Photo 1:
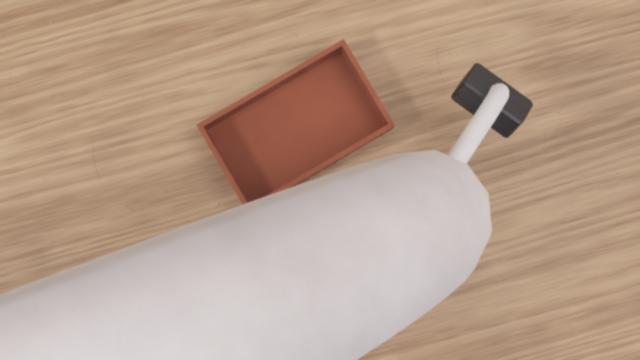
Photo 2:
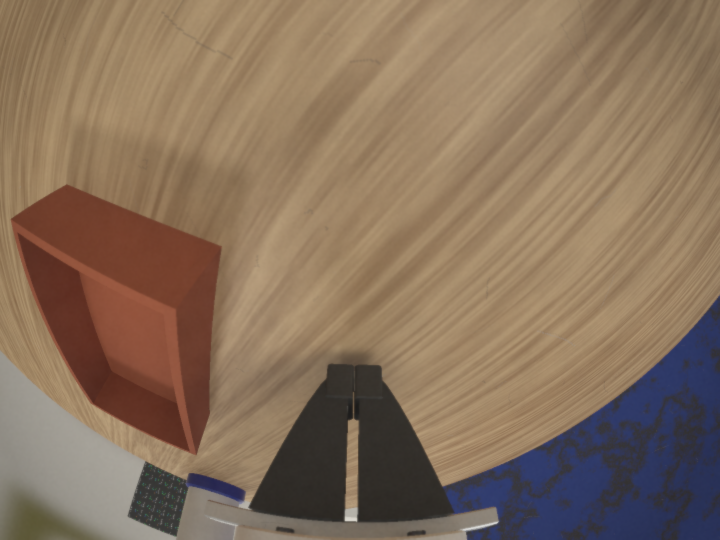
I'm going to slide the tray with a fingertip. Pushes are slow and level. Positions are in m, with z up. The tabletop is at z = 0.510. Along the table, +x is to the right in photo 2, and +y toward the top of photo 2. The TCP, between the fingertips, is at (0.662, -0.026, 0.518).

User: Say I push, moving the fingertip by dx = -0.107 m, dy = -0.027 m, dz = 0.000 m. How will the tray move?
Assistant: It slides, and turns clockwise by about 30° (seen from above).

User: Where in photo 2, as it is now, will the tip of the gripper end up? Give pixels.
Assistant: (165, 387)

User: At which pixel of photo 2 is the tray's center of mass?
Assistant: (131, 346)

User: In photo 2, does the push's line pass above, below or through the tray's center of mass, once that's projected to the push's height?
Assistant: Below it

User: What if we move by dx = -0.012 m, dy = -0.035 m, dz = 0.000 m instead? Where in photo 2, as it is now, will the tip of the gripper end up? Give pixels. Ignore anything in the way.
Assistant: (331, 415)
